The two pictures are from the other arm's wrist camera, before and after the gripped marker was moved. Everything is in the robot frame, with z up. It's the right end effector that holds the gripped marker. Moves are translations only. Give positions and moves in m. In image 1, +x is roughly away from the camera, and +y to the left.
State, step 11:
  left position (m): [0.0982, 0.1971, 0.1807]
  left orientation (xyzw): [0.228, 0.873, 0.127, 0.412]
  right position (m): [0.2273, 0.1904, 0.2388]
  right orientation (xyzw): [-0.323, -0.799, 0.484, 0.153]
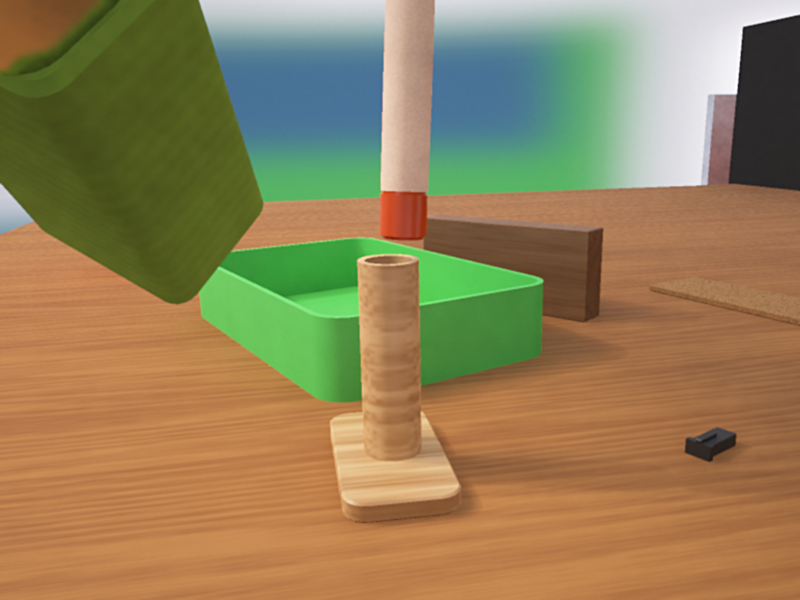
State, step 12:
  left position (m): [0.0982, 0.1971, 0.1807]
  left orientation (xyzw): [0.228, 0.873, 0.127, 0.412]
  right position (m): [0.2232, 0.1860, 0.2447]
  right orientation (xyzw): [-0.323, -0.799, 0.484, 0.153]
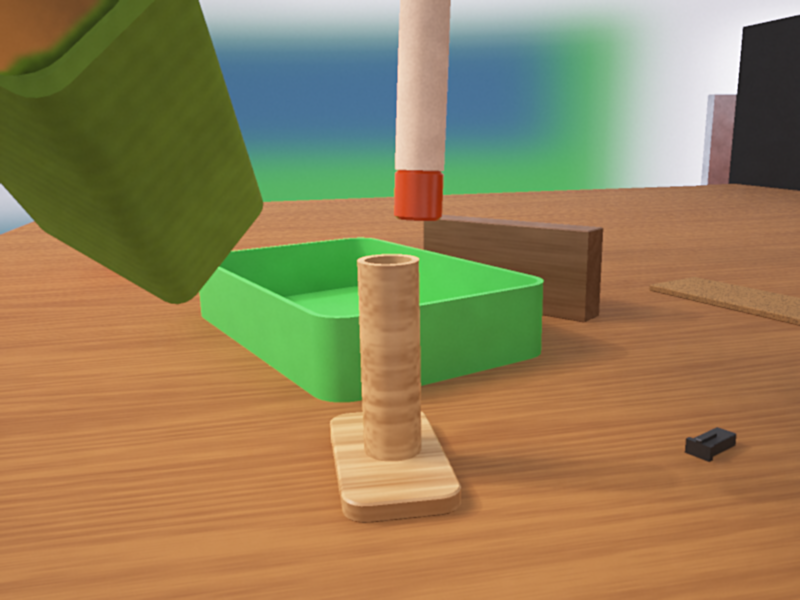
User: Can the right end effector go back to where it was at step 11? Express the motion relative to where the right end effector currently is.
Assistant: [0.0041, 0.0044, -0.0059]

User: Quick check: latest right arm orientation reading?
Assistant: [-0.323, -0.799, 0.484, 0.153]
